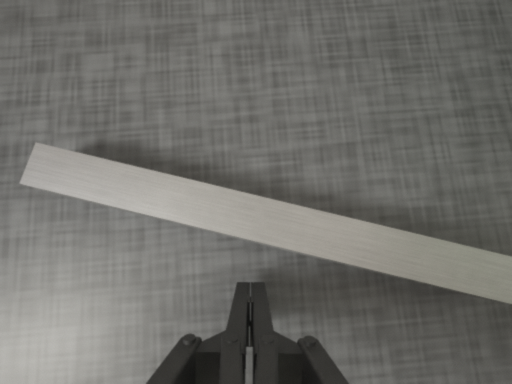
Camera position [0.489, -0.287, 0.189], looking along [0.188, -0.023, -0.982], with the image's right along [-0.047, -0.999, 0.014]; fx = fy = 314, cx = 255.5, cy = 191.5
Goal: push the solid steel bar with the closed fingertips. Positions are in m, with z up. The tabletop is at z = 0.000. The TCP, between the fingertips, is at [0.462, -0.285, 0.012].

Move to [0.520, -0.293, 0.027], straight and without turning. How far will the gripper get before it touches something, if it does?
About 0.020 m
